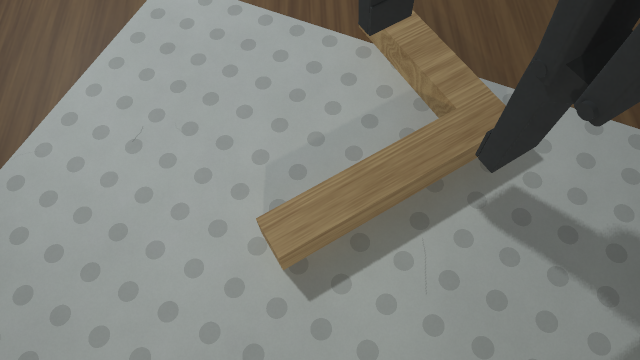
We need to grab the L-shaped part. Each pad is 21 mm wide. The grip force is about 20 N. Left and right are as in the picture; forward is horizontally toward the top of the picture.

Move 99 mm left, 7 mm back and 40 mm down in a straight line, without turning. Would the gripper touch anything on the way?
No
